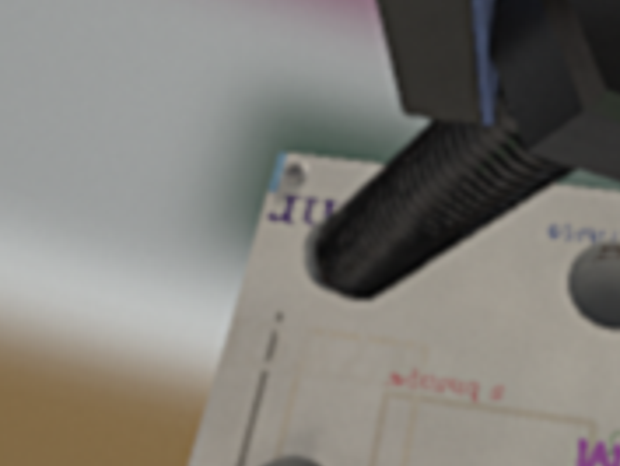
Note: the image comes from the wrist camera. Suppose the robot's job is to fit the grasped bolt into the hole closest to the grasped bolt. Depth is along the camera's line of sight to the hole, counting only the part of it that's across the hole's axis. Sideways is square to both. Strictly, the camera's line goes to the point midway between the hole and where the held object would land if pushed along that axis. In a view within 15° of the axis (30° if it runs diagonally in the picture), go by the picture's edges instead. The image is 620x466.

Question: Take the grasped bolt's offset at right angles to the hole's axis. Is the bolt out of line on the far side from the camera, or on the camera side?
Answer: On the camera side, 9.0 mm.
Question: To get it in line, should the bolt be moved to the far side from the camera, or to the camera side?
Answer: To the far side from the camera, 9.0 mm.
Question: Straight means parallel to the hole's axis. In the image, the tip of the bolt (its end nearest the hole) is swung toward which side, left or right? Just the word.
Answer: left
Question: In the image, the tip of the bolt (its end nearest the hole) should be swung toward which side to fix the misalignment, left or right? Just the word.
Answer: right
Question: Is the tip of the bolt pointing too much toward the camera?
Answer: No
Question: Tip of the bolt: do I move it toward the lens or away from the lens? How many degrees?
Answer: Toward the lens, 17°
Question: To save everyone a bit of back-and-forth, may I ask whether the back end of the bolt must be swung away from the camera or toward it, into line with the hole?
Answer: Away
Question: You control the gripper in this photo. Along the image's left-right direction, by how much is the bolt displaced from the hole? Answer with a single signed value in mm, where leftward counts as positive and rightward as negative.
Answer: -1.3 mm
